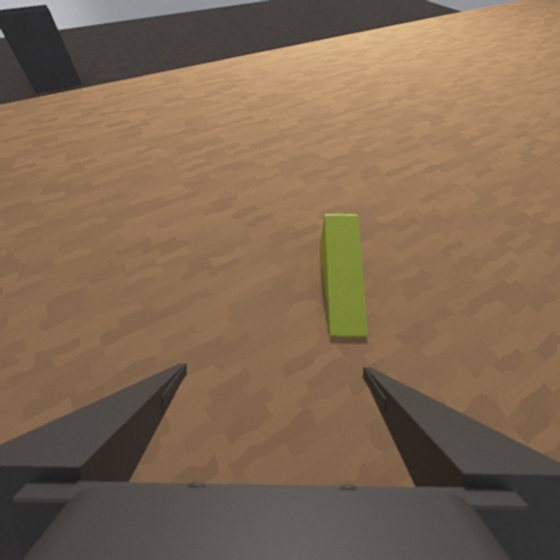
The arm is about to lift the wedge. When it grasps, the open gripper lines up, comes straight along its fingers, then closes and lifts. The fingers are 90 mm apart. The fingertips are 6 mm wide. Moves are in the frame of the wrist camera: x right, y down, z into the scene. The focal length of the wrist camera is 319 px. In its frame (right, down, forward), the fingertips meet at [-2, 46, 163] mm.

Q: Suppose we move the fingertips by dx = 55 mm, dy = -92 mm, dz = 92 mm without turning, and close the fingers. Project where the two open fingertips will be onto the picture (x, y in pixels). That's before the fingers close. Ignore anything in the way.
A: [289, 221] and [401, 224]

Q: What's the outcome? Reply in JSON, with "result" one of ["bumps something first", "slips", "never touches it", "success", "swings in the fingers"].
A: {"result": "never touches it"}

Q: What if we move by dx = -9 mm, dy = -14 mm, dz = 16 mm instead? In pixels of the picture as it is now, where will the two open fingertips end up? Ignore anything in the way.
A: [179, 336] and [339, 339]

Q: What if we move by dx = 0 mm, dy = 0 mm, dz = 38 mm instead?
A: [204, 352] and [347, 354]
